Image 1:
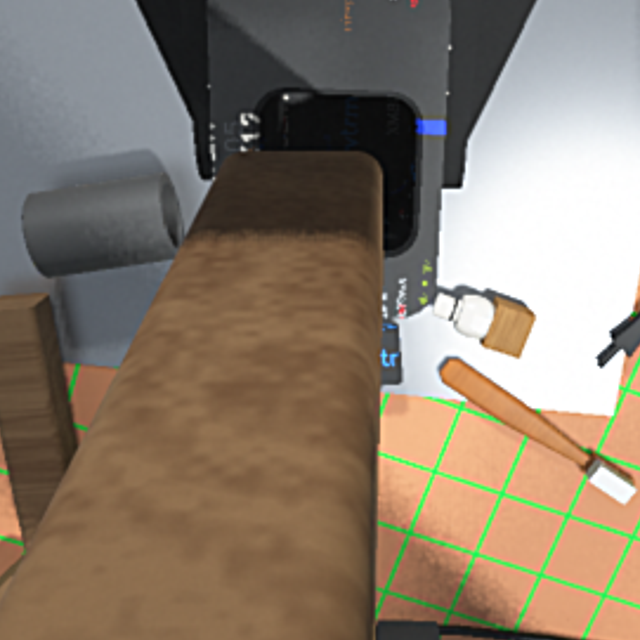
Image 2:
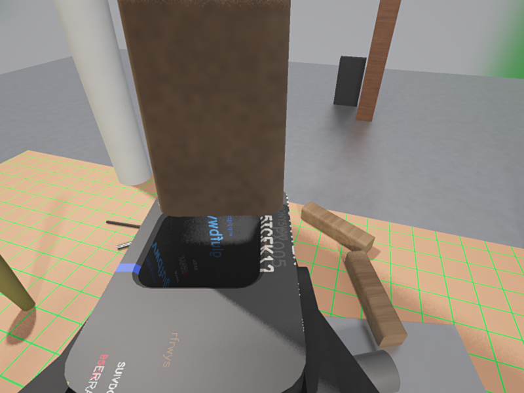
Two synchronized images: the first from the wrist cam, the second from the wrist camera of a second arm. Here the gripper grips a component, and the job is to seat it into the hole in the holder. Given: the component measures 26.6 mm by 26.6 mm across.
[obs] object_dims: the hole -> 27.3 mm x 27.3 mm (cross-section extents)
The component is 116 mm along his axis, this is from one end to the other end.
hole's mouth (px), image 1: (337, 175)
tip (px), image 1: (303, 229)
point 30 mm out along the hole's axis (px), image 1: (328, 218)
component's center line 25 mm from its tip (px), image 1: (289, 289)
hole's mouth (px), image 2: (206, 240)
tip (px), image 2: (225, 187)
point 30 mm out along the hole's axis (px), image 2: (187, 122)
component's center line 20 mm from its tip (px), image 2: (219, 102)
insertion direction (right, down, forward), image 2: [0.00, 0.82, 0.57]
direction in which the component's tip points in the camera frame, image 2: [0.00, 0.87, 0.49]
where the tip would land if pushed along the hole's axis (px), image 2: (229, 223)
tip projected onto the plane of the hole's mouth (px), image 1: (308, 212)
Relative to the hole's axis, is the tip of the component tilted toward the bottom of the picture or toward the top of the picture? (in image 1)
up
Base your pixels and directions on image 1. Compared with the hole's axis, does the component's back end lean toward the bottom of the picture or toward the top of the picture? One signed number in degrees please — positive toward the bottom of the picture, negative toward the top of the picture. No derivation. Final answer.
5
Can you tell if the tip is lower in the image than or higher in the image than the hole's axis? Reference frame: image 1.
lower
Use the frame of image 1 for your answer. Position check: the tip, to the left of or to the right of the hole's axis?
left
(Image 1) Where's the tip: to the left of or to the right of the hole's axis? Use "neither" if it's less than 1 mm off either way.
left
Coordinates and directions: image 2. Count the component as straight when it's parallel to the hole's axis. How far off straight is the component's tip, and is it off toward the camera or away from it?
5°, toward the camera
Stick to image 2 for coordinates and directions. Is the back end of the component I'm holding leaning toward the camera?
No.
